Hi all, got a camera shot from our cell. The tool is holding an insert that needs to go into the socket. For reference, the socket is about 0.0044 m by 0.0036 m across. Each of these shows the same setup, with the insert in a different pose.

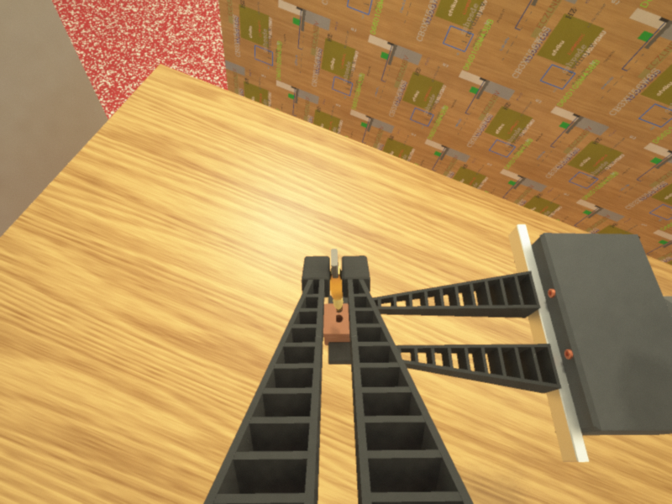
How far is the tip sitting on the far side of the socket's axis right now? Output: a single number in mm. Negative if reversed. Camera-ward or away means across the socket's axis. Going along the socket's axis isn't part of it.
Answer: 1
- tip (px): (338, 309)
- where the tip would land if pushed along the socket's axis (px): (338, 316)

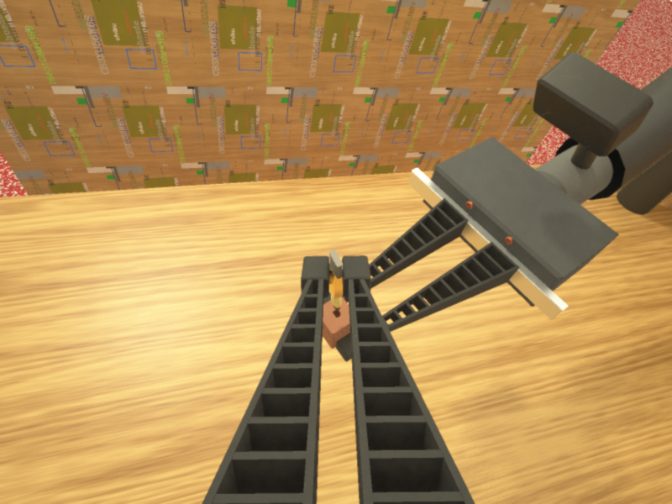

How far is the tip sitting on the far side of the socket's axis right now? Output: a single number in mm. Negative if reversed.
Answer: -2
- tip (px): (336, 307)
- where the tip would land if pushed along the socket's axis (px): (335, 316)

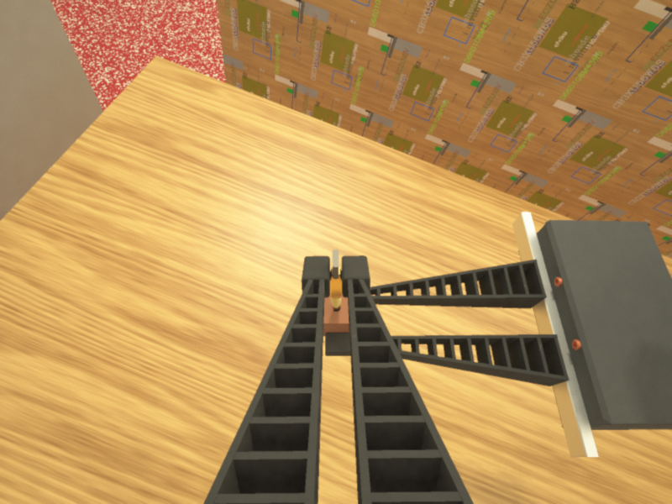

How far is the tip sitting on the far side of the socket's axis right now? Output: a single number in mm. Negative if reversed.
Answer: 0
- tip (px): (336, 307)
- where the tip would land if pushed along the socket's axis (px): (336, 307)

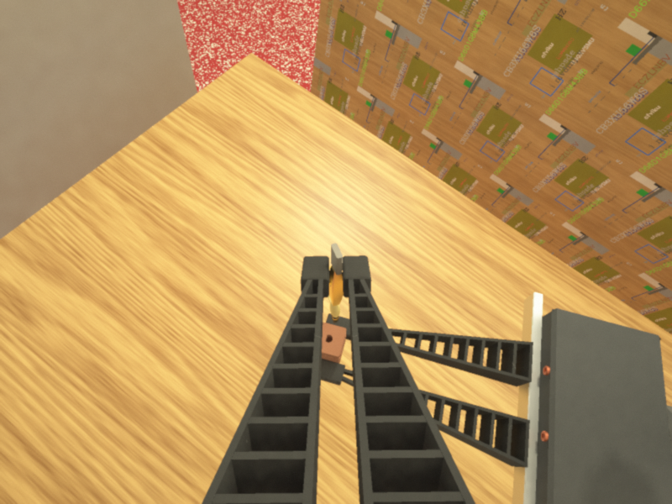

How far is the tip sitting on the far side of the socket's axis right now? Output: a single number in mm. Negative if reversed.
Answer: 1
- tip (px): (334, 319)
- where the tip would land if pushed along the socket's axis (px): (334, 336)
